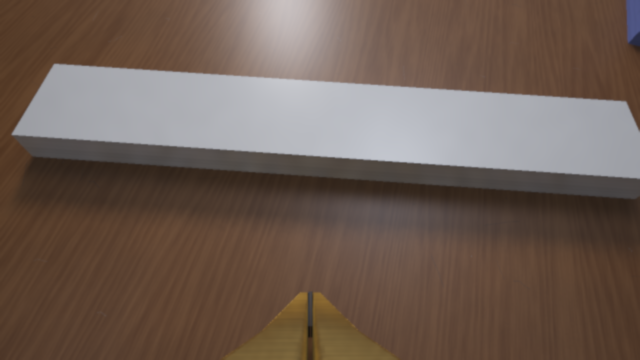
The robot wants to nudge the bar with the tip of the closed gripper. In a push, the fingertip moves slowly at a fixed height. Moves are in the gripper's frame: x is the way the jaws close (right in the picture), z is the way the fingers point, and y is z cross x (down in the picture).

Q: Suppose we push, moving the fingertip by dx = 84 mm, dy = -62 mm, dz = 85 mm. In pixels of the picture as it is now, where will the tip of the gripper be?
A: (479, 85)

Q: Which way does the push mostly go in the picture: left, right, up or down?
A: up

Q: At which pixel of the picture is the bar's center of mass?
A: (332, 128)

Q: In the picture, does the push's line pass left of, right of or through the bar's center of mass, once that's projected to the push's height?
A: Right of it

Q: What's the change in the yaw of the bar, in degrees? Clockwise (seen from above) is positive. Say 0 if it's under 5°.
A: -20
